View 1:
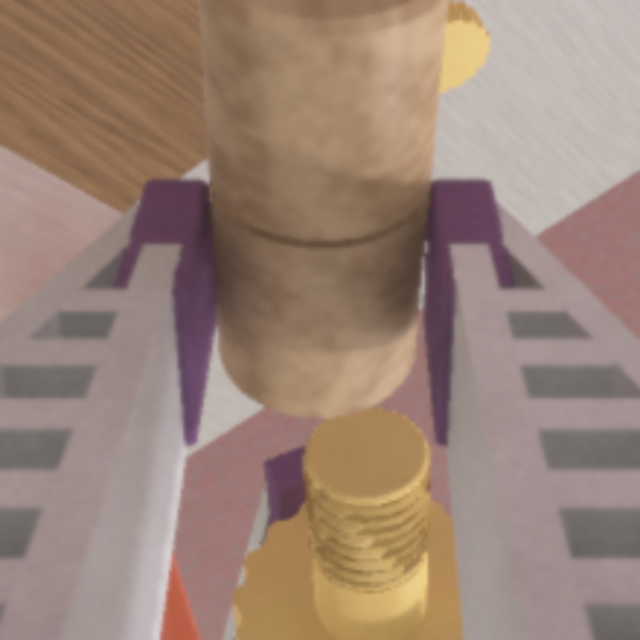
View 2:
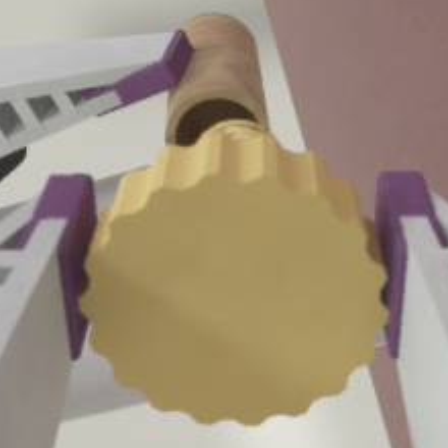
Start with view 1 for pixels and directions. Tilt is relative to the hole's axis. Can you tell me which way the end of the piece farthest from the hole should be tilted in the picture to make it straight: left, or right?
Left
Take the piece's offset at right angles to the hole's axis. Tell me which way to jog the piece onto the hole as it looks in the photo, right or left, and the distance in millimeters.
Left, 6 millimeters
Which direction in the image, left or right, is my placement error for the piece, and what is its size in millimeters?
Right, 6 mm
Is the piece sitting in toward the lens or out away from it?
out
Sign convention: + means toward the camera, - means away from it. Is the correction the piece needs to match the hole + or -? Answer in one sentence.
The correction is +.
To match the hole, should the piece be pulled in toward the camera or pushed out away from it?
Pulled in
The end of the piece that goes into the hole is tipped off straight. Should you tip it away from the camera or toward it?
toward
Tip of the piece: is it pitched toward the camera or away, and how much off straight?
Away, 2°
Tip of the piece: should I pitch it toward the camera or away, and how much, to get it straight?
Toward, 2°
